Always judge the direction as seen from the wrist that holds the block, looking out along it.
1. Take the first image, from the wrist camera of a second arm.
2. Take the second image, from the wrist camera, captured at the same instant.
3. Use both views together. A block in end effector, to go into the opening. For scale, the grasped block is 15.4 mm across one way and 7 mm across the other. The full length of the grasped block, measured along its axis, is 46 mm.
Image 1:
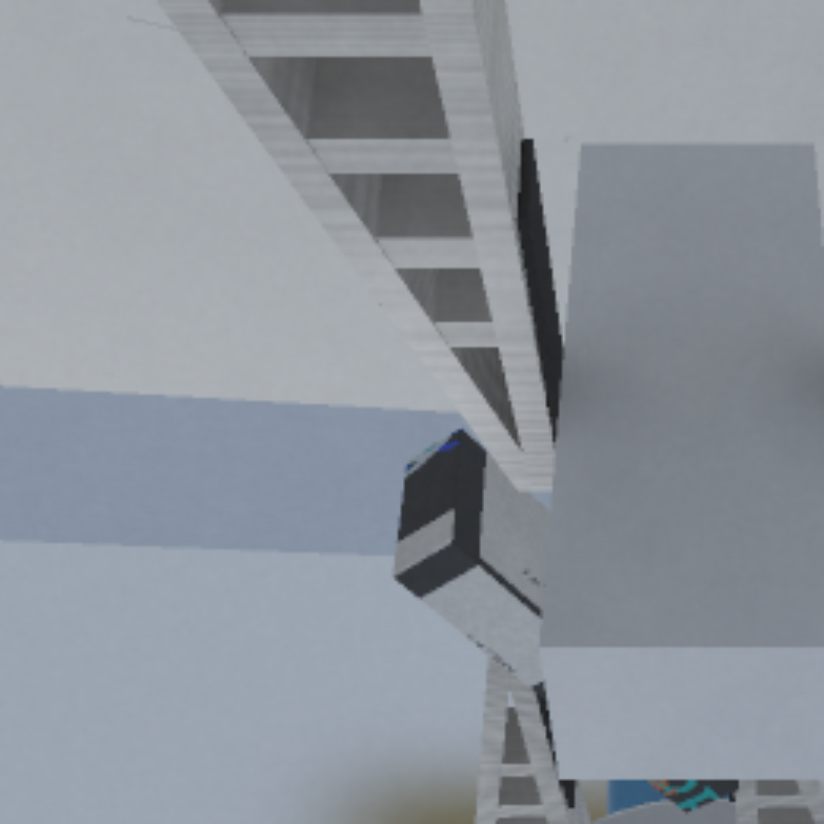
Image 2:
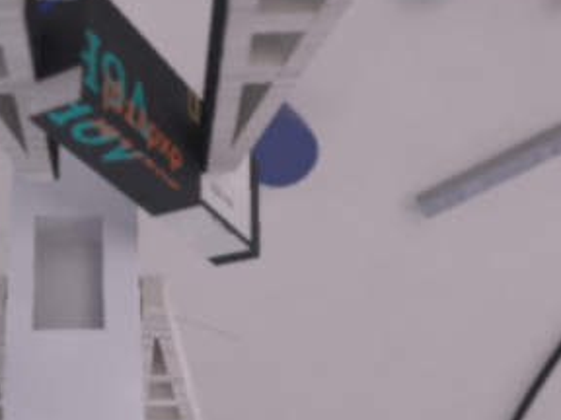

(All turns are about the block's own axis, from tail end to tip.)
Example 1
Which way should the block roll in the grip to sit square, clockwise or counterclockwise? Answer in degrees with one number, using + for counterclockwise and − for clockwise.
3.5
